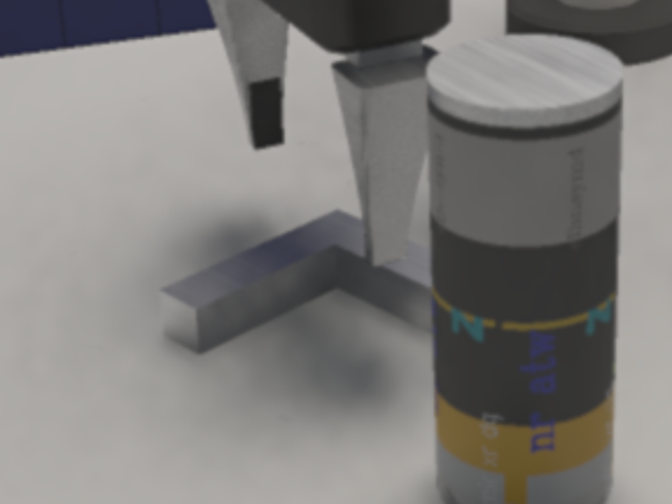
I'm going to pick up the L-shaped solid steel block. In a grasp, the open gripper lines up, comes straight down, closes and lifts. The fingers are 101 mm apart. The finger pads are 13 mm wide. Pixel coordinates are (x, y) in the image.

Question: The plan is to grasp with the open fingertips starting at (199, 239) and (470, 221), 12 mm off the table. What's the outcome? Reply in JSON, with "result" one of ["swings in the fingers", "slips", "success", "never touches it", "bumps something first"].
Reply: {"result": "slips"}
